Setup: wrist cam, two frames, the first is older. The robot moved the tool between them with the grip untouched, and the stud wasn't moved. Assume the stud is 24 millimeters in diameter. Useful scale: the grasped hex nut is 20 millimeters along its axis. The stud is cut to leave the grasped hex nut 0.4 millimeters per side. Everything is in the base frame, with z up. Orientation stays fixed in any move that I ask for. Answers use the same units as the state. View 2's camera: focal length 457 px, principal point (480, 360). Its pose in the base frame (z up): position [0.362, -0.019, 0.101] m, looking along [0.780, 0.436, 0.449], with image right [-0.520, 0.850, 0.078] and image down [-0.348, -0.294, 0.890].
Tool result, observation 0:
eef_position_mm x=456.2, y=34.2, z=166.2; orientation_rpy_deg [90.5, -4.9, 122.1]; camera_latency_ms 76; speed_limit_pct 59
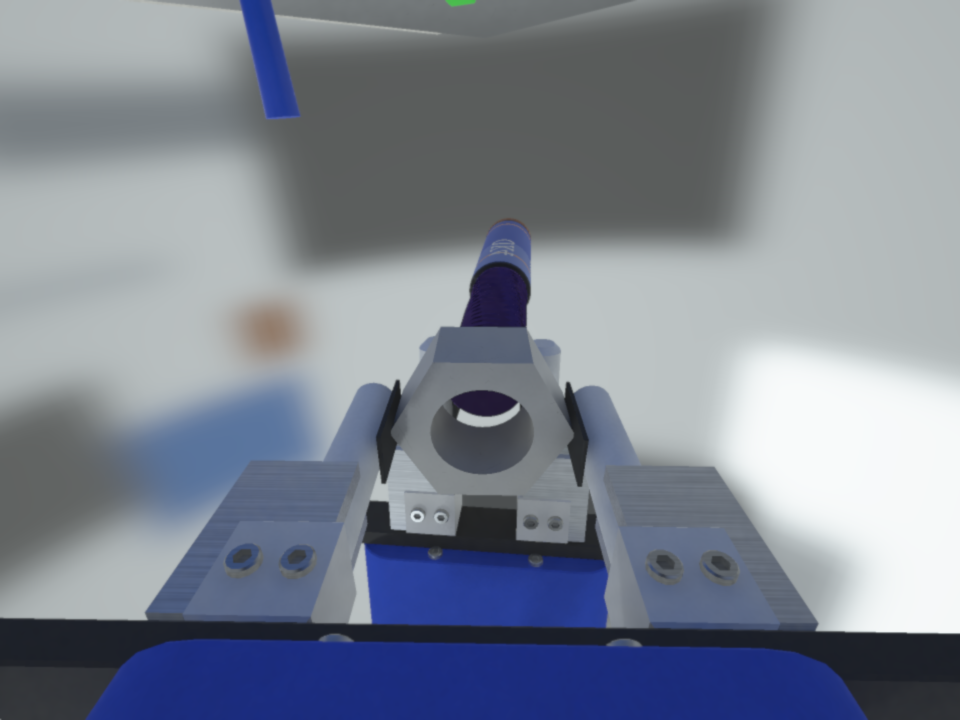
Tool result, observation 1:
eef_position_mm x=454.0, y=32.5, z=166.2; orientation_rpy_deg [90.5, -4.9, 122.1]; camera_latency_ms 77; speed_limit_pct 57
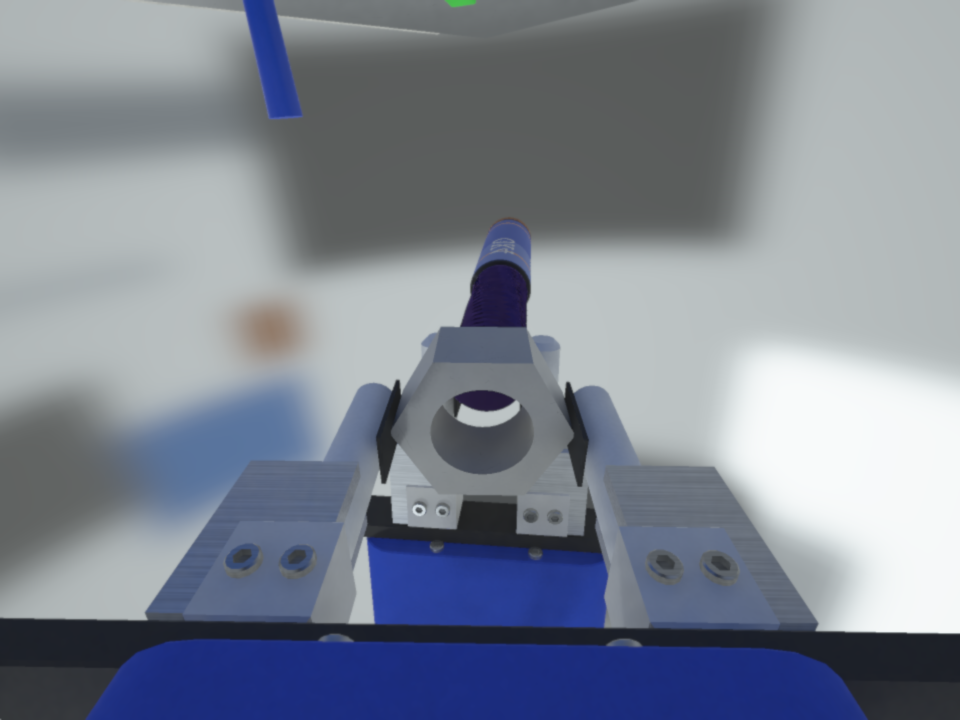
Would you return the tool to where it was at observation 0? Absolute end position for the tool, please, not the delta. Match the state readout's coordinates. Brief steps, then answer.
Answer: Now at x=454.0, y=32.5, z=166.2
Move by x=2.2, y=1.7, z=0.0
x: 454.0 + 2.2 = 456.2
y: 32.5 + 1.7 = 34.2
z: 166.2 + 0.0 = 166.2
Answer: x=456.2, y=34.2, z=166.2
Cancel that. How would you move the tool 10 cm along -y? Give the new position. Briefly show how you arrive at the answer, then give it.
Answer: Now at x=454.0, y=32.5, z=166.2
Move by x=0.0, y=-100.0, z=0.0
x: 454.0 + 0.0 = 454.0
y: 32.5 - 100.0 = -67.5
z: 166.2 + 0.0 = 166.2
Answer: x=454.0, y=-67.5, z=166.2
